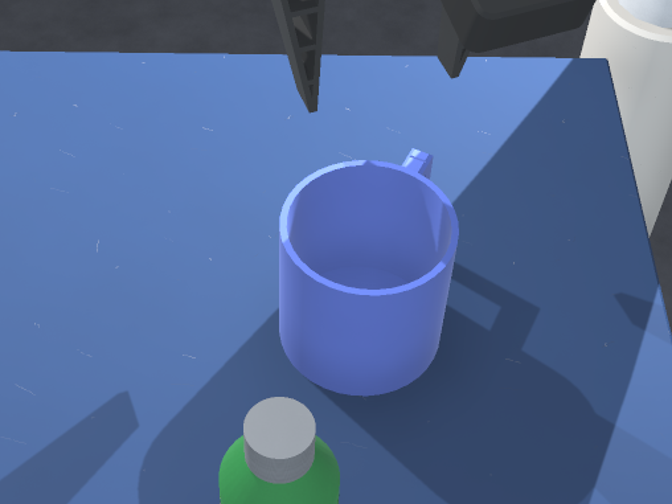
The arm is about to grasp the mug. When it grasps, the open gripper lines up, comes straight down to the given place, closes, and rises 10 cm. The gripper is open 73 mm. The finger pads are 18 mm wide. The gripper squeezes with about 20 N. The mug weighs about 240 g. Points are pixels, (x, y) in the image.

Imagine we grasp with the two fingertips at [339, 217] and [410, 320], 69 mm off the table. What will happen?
It's held firmly, and lifts cleanly.
